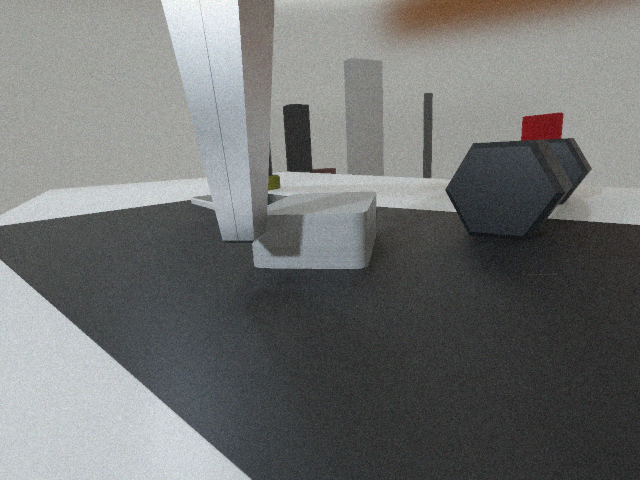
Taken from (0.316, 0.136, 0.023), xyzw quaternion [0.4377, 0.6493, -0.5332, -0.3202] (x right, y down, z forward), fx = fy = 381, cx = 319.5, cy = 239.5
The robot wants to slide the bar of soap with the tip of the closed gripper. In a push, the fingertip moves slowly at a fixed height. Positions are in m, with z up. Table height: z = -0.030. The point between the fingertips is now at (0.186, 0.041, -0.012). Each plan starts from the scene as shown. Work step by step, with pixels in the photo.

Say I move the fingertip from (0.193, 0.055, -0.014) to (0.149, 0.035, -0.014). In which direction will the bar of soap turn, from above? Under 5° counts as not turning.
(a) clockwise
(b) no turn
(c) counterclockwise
Center of mass: (323, 223)
Path: (264, 250) to (278, 227)
Looking along the push, its line passes 0.023 m left of the center of mass.
Pushing on the left turns it clockwise.
Answer: a

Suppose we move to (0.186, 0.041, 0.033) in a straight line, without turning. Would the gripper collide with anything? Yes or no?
Path of the gripper's tip: (245, 239) to (234, 129)
Height above the table: 0.018 m to 0.063 m
Nothing is in the way.
Answer: No

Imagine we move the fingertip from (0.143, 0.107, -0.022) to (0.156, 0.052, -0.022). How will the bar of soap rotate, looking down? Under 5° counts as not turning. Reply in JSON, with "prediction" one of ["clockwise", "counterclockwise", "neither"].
Center of mass: (323, 223)
Path: (421, 247) to (302, 247)
Looking along the push, its line passes 0.035 m left of the center of mass.
Pushing on the left turns it clockwise.
Answer: {"prediction": "clockwise"}
